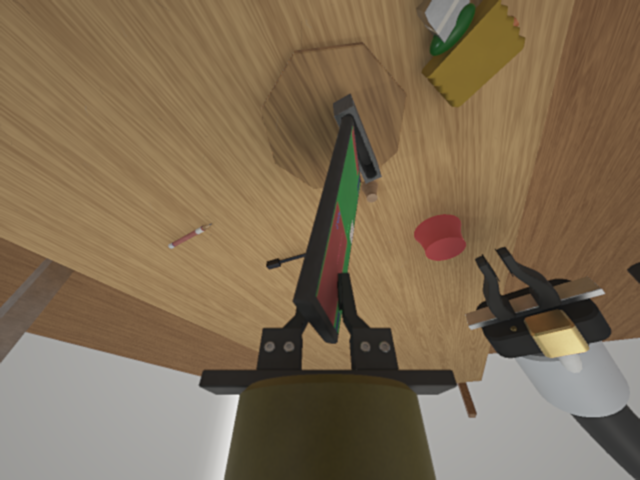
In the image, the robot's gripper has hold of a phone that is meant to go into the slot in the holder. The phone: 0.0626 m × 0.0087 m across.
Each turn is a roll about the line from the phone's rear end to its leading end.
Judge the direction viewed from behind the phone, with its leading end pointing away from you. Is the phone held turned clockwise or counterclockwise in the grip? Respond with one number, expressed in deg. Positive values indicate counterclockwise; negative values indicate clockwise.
13
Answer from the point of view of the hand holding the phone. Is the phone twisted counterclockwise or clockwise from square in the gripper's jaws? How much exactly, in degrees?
Counterclockwise, 13°
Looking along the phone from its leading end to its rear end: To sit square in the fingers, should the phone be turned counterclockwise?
Yes
